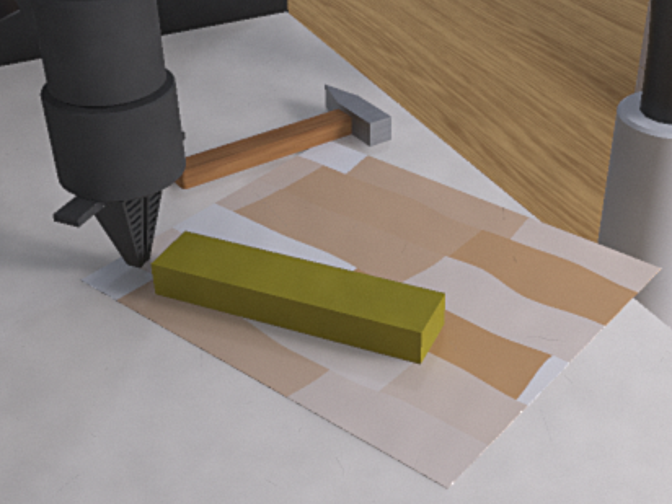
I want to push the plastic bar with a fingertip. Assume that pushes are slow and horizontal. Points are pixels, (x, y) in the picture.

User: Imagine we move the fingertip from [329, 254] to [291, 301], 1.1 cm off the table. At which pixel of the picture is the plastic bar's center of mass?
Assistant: [296, 293]

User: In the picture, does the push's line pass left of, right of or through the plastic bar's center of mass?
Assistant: Through it

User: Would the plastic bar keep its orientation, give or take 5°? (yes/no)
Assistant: yes
